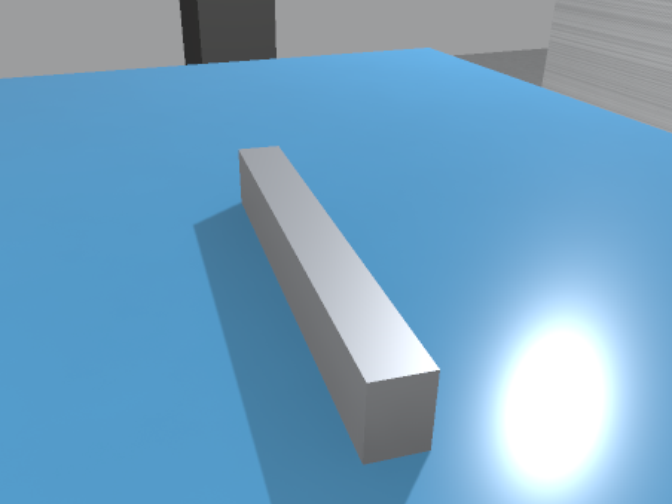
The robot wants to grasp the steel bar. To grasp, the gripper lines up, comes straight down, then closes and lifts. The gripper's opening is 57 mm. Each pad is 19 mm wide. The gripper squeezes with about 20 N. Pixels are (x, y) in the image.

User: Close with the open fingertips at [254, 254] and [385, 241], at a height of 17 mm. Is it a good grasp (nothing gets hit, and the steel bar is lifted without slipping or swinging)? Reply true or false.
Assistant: true
